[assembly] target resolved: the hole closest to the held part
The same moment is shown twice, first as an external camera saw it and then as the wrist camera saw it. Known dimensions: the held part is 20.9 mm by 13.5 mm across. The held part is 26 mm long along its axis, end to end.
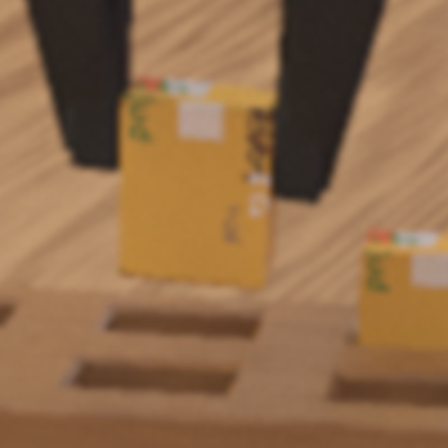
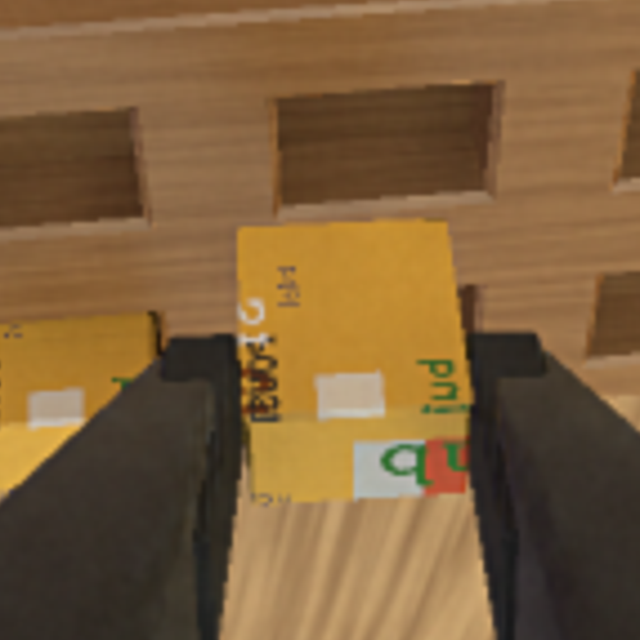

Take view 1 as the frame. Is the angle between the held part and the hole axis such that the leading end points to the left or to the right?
Left
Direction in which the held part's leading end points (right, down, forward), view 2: [-0.07, -0.77, 0.63]
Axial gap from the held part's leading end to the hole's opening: 15 mm
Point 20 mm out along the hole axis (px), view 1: [150, 239]
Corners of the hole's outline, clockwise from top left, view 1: [82, 356], [237, 365], [224, 394], [64, 385]
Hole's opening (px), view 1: [152, 375]
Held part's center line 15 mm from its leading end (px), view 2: [351, 374]
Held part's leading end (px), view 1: [196, 272]
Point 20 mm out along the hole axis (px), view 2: [410, 284]
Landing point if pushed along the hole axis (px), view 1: [197, 374]
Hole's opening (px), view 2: [385, 152]
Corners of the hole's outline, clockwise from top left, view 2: [276, 104], [495, 87], [486, 196], [282, 212]
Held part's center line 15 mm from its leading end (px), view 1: [200, 168]
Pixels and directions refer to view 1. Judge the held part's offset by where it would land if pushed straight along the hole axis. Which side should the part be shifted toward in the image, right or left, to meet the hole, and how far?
Left, 7 mm
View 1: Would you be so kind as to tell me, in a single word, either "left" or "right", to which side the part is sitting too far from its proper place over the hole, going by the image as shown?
right
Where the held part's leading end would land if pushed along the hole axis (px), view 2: [327, 167]
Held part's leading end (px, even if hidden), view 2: [342, 266]
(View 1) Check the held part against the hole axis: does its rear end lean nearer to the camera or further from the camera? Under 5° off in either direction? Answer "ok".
ok
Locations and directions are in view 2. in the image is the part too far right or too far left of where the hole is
too far left
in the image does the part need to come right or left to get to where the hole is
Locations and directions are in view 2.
right
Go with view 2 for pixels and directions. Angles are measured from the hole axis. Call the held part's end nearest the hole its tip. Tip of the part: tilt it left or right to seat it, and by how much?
Left by 3°
